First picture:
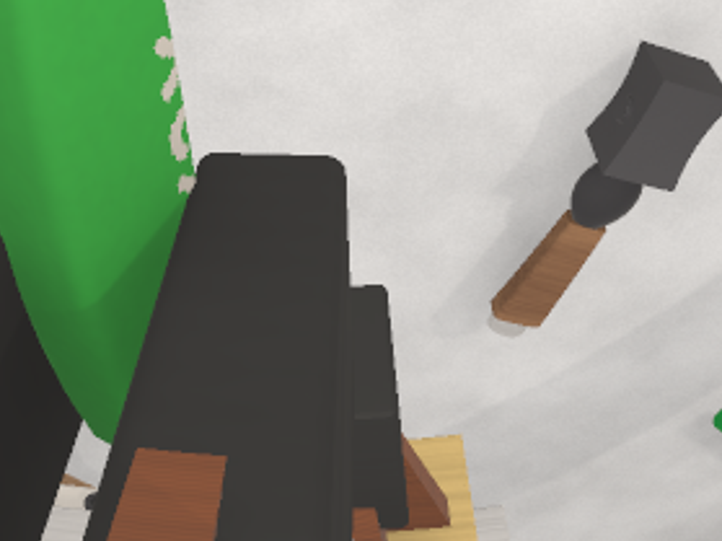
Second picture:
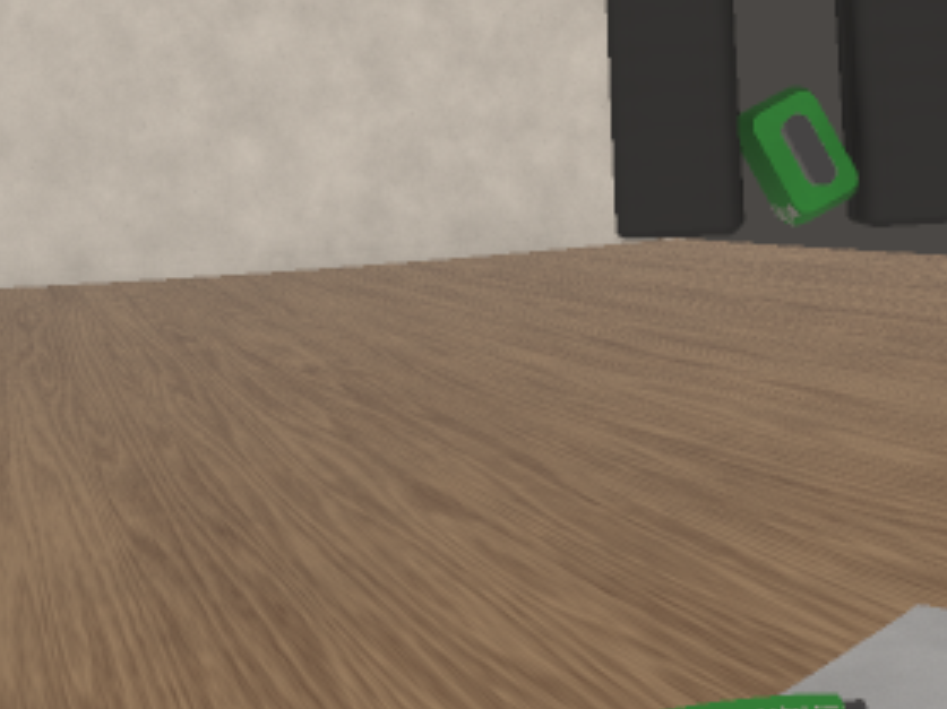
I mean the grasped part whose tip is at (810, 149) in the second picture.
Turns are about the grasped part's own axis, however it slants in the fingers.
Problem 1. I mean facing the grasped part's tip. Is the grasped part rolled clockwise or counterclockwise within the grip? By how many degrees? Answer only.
counterclockwise, 26.0 deg
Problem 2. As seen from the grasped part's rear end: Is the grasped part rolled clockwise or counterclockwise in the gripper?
clockwise
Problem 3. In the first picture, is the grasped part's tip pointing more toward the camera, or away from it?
away
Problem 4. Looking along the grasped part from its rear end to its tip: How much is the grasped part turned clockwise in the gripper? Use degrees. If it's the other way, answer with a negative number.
26.0
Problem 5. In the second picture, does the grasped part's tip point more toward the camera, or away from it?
toward
